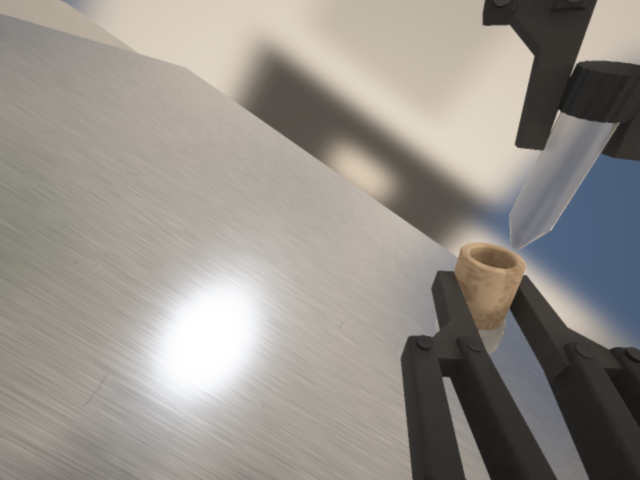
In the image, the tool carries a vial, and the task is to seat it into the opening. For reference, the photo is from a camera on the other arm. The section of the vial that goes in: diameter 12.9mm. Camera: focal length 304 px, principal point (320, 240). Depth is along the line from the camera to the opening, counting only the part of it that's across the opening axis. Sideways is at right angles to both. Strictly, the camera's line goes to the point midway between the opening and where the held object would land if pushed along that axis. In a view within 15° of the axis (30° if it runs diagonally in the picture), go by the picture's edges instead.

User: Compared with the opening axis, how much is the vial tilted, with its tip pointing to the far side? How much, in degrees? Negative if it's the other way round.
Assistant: 12
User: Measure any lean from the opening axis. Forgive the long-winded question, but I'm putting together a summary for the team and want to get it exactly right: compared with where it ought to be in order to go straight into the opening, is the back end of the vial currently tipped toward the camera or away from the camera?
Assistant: Toward
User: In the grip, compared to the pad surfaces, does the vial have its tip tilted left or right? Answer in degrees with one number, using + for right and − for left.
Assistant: -4
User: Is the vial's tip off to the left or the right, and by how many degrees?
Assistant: The left, 6°
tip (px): (515, 246)
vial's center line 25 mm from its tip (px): (549, 186)
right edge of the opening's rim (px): (516, 263)
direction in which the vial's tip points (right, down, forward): [0.01, 0.75, 0.66]
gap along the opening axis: 0.0053 m
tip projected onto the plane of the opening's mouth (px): (511, 258)
